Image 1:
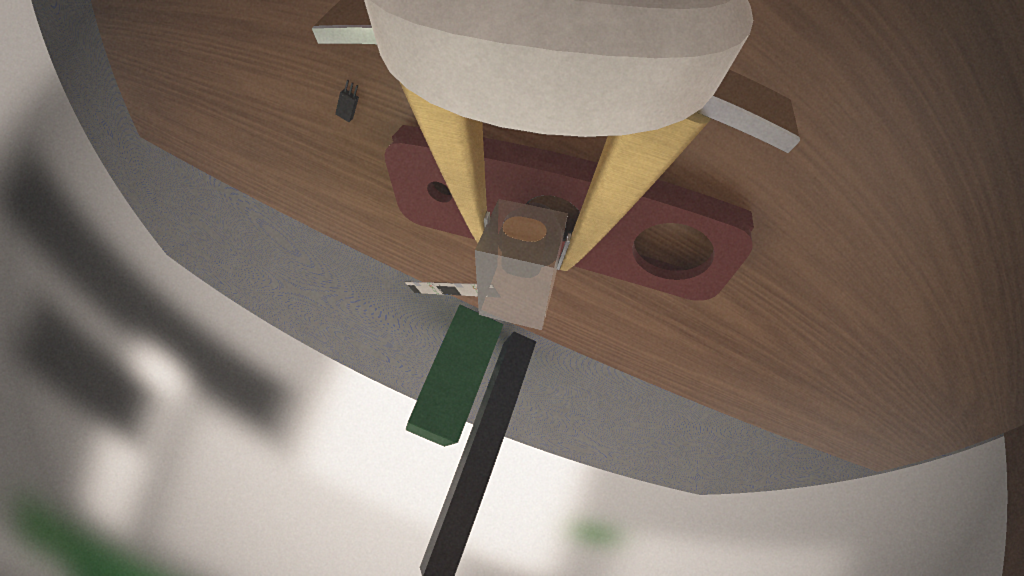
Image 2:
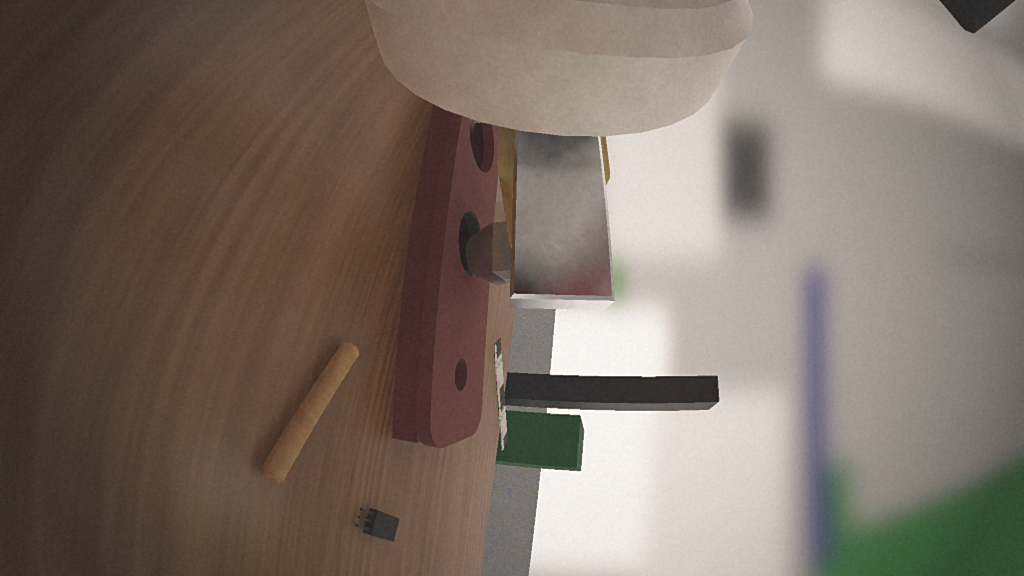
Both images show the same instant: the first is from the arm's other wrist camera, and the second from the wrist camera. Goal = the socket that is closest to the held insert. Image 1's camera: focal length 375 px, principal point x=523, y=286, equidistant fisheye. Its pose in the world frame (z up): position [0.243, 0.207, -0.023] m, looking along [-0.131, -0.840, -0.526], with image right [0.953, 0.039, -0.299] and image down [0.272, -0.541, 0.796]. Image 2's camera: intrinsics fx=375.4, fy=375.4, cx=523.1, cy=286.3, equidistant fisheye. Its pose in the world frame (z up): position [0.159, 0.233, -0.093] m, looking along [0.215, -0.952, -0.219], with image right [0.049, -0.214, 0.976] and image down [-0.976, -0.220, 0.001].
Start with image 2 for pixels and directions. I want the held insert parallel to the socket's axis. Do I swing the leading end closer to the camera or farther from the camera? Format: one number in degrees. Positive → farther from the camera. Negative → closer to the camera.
-3
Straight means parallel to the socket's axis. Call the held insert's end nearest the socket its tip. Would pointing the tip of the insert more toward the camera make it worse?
No
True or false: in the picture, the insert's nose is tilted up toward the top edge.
False
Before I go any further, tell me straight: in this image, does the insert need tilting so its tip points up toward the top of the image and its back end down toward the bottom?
Yes
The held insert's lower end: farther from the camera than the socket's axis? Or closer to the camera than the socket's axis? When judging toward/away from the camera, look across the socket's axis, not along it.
closer
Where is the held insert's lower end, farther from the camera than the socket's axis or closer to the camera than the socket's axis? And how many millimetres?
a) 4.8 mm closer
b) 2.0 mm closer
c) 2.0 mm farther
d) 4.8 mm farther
a
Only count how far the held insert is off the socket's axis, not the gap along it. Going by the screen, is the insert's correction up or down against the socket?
The correction is up on the screen.
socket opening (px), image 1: x=553, y=219
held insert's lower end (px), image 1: x=537, y=216
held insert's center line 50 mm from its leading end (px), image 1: x=513, y=289
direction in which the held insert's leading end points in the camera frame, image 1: [0.24, -0.77, 0.60]
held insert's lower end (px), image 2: x=474, y=256
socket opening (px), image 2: x=471, y=242
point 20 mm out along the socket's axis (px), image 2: x=508, y=241
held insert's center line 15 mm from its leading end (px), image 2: x=501, y=253
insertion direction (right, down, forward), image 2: [-0.98, 0.00, 0.22]
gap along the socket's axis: 3.1 mm
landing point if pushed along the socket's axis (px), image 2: x=468, y=256
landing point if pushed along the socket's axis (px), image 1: x=539, y=212
